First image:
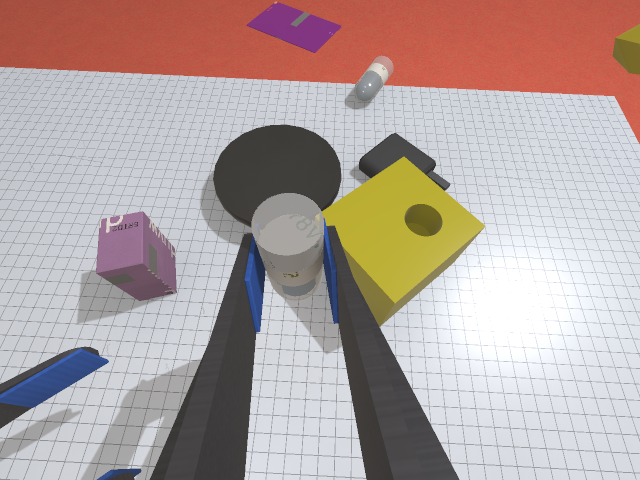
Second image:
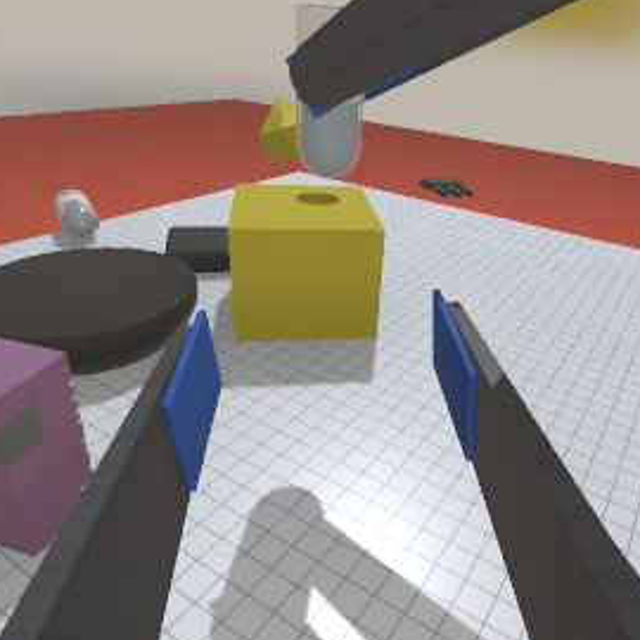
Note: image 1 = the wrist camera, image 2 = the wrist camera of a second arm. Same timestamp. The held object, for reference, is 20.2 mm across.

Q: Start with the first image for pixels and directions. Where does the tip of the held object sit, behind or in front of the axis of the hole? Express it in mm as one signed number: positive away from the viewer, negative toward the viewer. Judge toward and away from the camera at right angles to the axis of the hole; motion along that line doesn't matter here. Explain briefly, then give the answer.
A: The first image: tip at [297, 282], hole at [423, 219]
The second image: tip at [328, 177], hole at [317, 198]
Let g be the gap along the axis, d the offset away from the first image's camera, and s the offset to the right in the first image
s ≈ -47.5 mm
In the first image it looks -44.5 mm out along the axis: 0.57 g + 0.8 d + 0.17 s = -44.5
In the second image it looks 6.8 mm out along the axis: 0.96 g + 0.21 d + 0.17 s = 6.8
Solving: g = 30.2 mm, d = -67.0 mm
Answer: -67.0

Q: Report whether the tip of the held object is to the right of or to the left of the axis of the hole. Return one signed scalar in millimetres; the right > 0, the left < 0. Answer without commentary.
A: -47.5

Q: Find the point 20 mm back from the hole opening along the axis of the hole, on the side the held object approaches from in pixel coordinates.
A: [434, 199]

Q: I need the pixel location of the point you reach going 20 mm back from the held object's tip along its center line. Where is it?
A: [294, 262]

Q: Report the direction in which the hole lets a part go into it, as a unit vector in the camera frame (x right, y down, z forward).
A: [-0.02, 0.47, 0.88]

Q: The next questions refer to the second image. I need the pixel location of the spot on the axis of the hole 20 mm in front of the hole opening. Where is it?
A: [318, 155]

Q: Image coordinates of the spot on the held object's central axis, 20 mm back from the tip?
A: [329, 112]

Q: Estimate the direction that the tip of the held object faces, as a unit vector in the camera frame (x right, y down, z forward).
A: [-0.07, 0.88, 0.47]

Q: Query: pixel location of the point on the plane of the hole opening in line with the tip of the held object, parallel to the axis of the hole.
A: [325, 263]

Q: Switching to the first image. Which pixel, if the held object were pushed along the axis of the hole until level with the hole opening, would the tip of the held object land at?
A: [301, 304]

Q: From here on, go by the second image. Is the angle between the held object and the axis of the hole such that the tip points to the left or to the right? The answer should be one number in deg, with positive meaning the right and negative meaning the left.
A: 0
